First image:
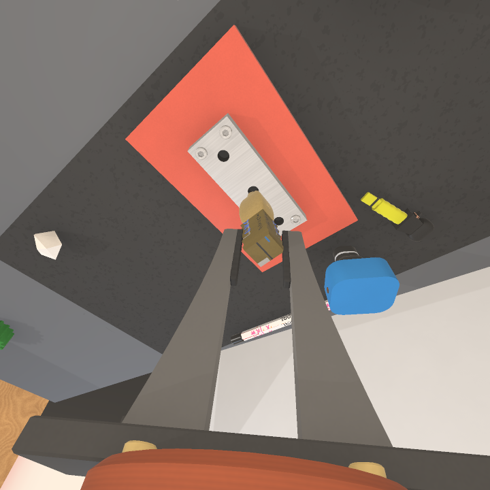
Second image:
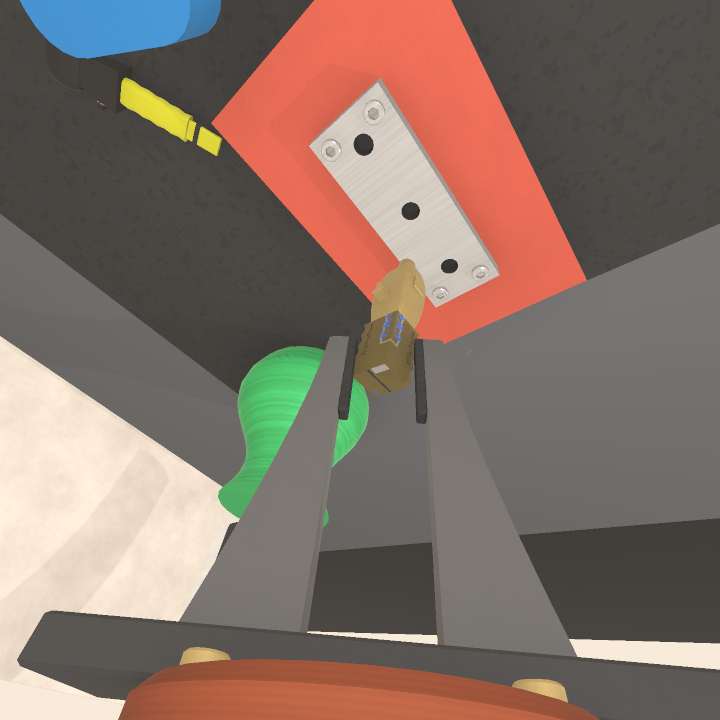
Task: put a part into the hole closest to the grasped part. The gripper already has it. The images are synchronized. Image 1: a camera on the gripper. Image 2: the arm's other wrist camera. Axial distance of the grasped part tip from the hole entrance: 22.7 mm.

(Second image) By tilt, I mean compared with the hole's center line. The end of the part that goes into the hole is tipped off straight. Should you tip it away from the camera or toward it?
away
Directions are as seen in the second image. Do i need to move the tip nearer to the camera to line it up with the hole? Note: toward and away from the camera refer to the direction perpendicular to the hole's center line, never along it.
Yes
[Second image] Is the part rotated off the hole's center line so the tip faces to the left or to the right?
Right
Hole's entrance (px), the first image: (253, 191)
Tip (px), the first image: (252, 196)
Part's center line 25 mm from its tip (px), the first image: (257, 218)
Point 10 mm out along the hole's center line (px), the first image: (253, 199)
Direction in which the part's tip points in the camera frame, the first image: [-0.06, -0.55, 0.83]
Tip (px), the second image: (407, 265)
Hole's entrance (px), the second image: (410, 211)
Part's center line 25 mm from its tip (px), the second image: (395, 315)
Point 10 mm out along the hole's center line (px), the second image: (409, 223)
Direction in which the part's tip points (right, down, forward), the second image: [0.22, -0.75, 0.63]
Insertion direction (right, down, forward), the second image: [0.14, -0.70, 0.70]
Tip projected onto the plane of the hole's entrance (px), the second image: (410, 233)
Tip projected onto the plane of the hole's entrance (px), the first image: (252, 178)
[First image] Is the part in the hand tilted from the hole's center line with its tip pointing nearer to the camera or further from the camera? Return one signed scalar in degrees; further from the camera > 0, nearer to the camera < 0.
5
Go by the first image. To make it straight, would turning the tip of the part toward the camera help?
Yes
